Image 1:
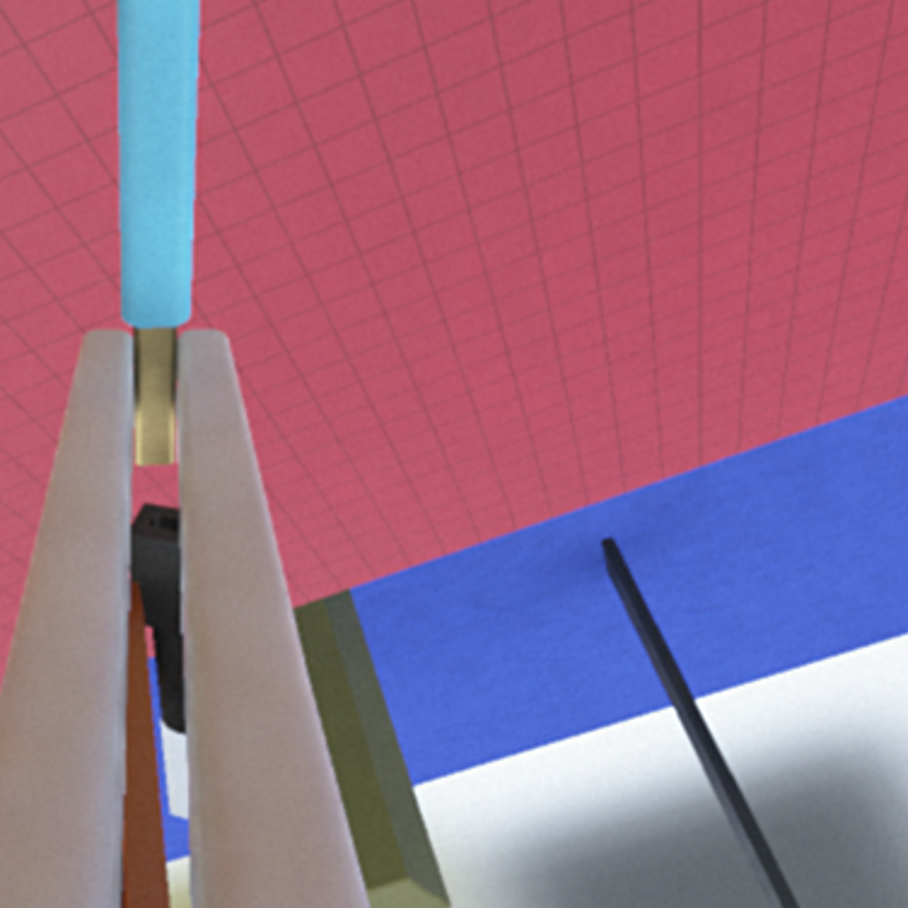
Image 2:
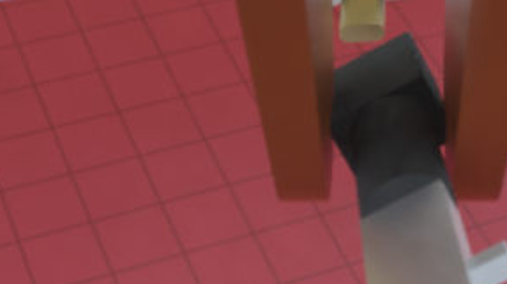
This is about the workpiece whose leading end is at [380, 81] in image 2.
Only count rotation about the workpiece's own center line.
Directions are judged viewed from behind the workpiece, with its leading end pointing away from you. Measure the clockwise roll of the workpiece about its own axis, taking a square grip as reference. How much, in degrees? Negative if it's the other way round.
-27
